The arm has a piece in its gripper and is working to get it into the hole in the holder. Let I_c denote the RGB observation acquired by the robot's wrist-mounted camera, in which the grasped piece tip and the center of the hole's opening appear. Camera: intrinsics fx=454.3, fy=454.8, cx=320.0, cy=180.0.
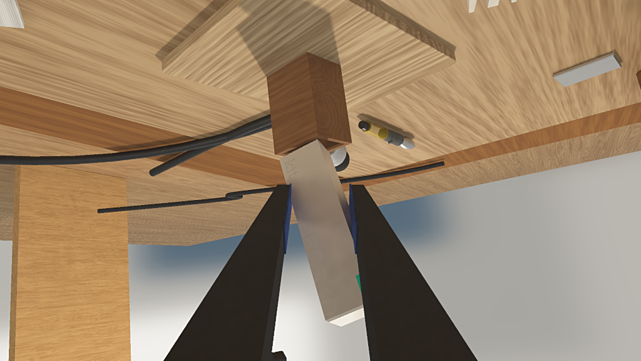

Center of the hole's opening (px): (313, 149)
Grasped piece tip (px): (304, 154)
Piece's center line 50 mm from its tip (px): (336, 254)
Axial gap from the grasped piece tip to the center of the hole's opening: 3.9 mm
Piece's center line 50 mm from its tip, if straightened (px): (318, 267)
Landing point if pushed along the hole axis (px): (303, 146)
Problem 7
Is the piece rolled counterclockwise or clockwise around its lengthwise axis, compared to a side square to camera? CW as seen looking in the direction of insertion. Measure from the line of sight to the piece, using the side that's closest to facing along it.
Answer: Counterclockwise
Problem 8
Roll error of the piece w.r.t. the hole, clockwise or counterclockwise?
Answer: Clockwise
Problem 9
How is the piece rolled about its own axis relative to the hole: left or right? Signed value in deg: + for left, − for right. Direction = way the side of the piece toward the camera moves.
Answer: -23
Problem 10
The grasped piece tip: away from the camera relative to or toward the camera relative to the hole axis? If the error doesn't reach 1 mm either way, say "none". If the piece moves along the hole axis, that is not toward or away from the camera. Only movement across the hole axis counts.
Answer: Toward
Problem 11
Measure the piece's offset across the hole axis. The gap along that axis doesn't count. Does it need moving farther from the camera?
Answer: Yes.
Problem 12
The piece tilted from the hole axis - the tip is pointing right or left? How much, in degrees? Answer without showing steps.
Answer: Left, 9 deg
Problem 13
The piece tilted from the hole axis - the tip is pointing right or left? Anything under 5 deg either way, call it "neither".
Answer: Left
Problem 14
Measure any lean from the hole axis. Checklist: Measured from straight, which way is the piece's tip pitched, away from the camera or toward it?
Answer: The tip is pitched 19° away from the camera.
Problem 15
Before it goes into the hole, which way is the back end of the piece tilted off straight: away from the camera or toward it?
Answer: The back end is tilted 19° toward the camera.
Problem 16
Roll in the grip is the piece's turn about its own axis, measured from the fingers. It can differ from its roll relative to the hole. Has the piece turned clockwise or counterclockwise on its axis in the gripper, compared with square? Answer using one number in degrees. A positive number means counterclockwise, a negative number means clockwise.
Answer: 25
